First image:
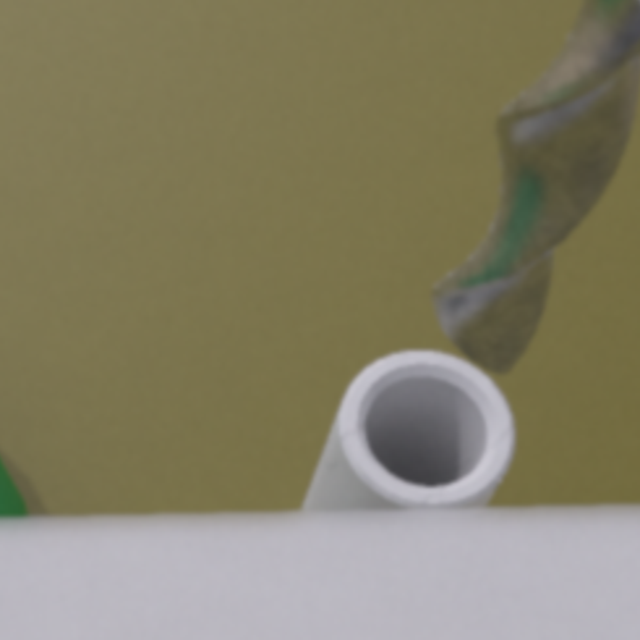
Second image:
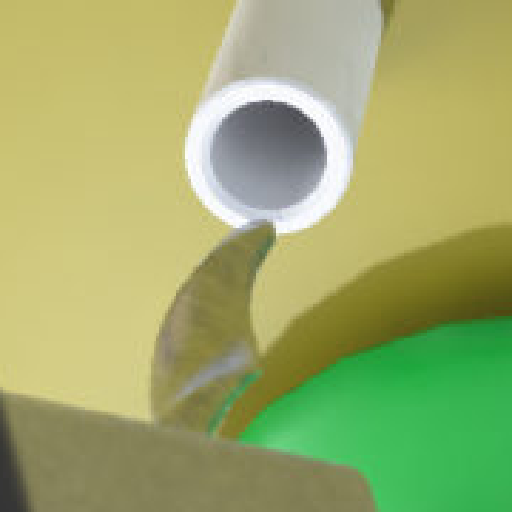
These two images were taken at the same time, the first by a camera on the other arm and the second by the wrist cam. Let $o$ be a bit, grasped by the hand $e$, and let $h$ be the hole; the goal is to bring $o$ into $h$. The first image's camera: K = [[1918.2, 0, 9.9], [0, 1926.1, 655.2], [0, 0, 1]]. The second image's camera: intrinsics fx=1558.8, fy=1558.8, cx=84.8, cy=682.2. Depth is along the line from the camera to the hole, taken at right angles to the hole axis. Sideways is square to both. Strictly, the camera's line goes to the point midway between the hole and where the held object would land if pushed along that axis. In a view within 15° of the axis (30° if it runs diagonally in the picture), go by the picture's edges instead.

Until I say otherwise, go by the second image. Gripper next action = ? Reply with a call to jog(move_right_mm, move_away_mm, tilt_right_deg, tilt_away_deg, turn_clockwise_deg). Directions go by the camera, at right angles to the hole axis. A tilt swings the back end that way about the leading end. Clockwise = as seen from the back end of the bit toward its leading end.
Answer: jog(0.1, 0.0, 0, -1, 0)
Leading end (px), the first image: (473, 332)
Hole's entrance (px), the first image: (428, 427)
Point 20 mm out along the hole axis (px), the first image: (491, 295)
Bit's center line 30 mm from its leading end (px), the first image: (590, 65)
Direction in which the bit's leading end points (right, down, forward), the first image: [0.01, 0.34, 0.94]
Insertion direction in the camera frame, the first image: [-0.01, 0.34, 0.94]
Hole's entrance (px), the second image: (267, 160)
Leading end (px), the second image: (238, 254)
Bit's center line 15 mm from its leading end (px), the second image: (204, 372)
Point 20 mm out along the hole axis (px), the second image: (227, 292)
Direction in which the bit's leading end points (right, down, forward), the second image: [0.22, -0.72, 0.66]
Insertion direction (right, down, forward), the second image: [0.22, -0.71, 0.67]
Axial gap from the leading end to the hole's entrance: 14.7 mm
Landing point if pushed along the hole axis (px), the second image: (266, 160)
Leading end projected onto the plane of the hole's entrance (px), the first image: (428, 426)
